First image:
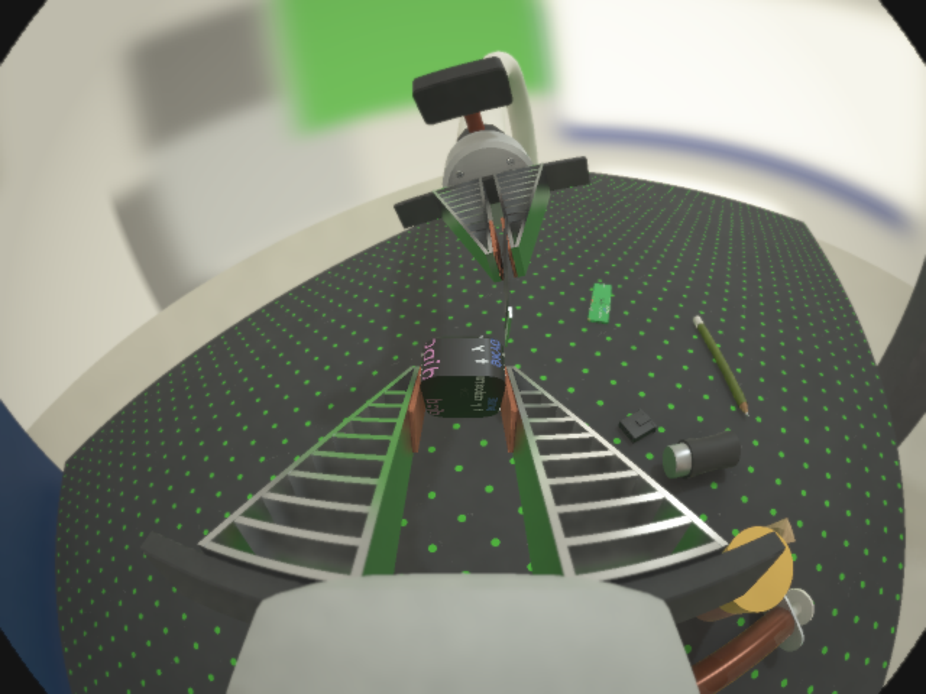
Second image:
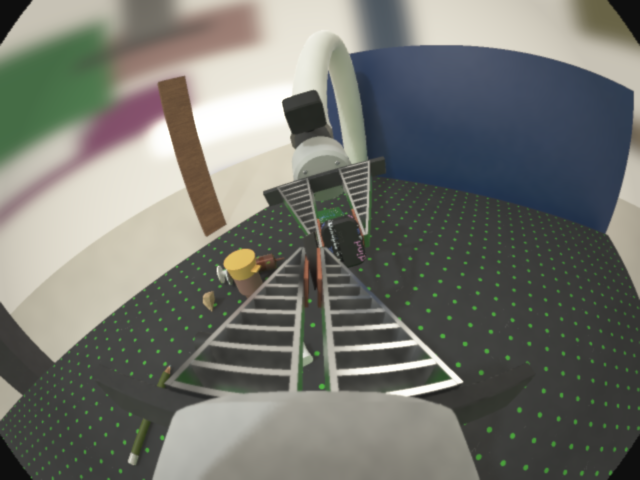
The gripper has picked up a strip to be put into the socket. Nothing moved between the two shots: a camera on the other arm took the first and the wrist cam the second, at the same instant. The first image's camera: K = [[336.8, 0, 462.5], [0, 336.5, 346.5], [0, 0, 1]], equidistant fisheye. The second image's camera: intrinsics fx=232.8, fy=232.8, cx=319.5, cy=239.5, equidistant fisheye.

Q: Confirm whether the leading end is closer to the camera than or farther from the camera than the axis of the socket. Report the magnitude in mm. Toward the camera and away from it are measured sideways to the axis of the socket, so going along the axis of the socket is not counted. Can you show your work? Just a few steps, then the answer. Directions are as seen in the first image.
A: The first image: leading end at (508, 333), socket at (474, 359)
The second image: leading end at (319, 249), socket at (337, 245)
Let g be the gap along the axis, d the offset away from the first image's camera, and s the offset to the right in the first image
s ≈ 13.3 mm
In the first image it looks 9.8 mm out along the axis: 0.87 g - 0.5 d + 0.03 s = 9.8
In the second image it looks 0.2 mm out along the axis: 0.27 g + 0.96 d - 0.02 s = 0.2
Solving: g = 9.5 mm, d = -2.2 mm
=> closer, 2.2 mm
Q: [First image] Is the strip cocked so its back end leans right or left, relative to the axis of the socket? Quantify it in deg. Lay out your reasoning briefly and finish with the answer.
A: Leading end at (508, 333)
30 mm back along its center line: (505, 270)
If it were straight, that would be at (502, 277)
The difference has a component of 3.1 px right
At about 2.3 px/mm, that's 3.1 / 2.3 = 1.3 mm
Its back end leans asin(1.3 / 30) = 2° that way, so its leading end points left
=> right, 2°
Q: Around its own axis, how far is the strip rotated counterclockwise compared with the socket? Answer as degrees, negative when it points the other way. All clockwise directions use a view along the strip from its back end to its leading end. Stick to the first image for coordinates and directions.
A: -3
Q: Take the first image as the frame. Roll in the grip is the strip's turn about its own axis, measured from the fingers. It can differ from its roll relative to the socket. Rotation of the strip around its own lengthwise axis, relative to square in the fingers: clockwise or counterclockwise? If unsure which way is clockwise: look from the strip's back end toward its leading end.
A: counterclockwise
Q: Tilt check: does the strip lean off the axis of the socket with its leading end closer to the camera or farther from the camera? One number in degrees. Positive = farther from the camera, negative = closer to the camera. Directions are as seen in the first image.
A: 9
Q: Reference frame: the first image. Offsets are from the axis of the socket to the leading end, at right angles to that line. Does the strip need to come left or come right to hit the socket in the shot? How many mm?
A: Left, 13.3 mm
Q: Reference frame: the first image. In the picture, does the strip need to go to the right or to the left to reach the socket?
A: It needs to go to the left.
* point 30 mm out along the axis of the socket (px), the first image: (473, 298)
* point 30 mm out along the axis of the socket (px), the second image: (340, 259)
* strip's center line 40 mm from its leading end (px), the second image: (311, 260)
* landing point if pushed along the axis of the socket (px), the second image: (319, 246)
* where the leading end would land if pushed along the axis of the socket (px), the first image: (510, 354)
